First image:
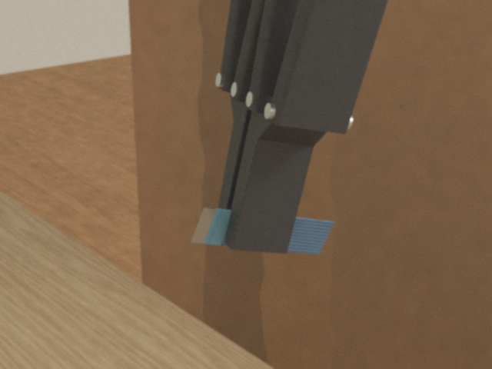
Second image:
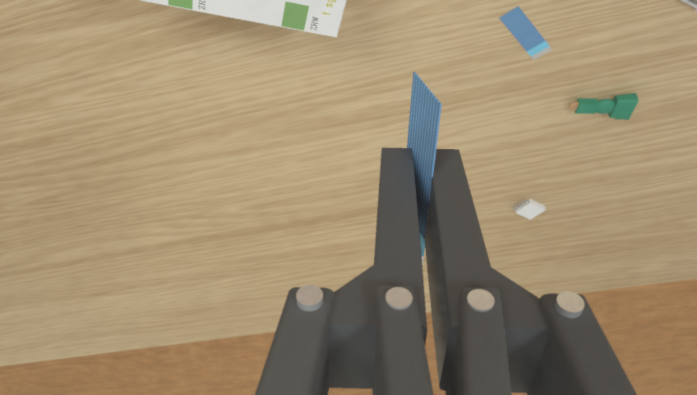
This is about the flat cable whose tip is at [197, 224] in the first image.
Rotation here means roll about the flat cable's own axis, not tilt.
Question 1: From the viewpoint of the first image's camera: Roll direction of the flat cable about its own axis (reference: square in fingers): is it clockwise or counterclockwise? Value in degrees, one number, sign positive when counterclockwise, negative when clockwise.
-19
